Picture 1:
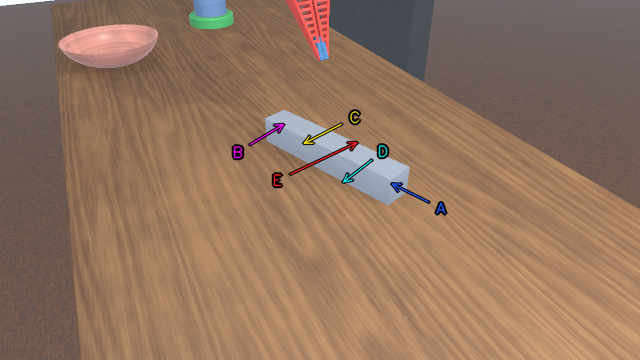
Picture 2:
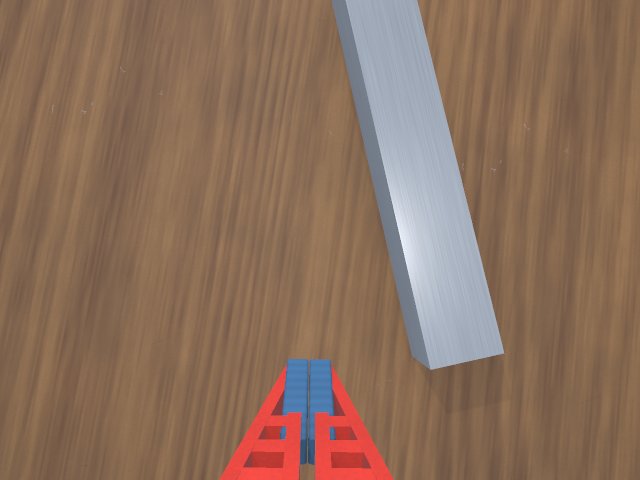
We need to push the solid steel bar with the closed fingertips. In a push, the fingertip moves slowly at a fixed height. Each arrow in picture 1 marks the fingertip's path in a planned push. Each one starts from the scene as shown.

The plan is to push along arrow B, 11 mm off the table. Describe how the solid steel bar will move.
It slides, and turns clockwise by about 15° (seen from above).

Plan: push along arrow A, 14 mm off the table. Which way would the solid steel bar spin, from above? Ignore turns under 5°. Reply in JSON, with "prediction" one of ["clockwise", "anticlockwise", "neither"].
{"prediction": "neither"}
